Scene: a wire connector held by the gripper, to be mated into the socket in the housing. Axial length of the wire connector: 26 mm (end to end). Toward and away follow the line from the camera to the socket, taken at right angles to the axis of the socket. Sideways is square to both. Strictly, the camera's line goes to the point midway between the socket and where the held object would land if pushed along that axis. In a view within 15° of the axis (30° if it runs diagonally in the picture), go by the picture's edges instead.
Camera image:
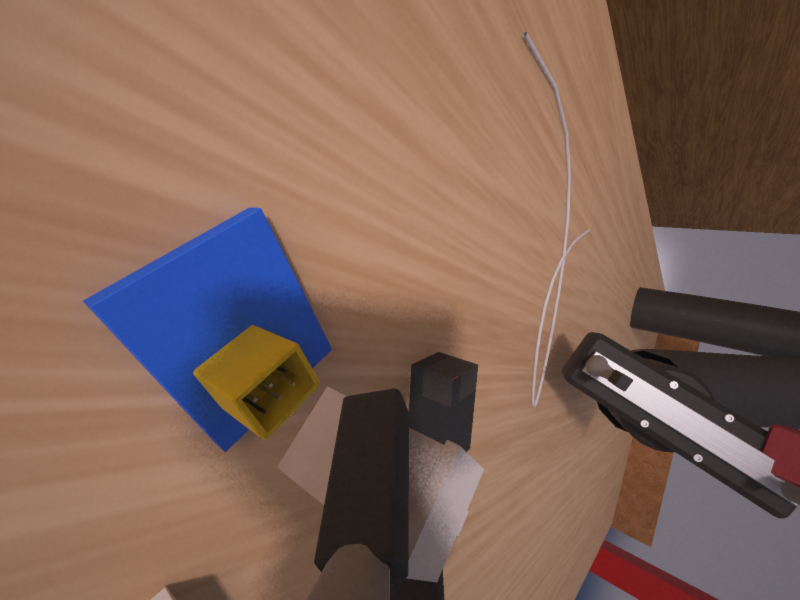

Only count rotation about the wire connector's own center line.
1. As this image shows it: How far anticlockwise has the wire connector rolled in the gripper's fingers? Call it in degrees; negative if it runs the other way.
17.5

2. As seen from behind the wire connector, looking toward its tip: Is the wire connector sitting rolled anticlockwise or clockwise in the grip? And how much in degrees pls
anticlockwise, 17.5°

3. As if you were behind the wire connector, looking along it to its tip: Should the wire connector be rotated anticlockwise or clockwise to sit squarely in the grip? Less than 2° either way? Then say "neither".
clockwise
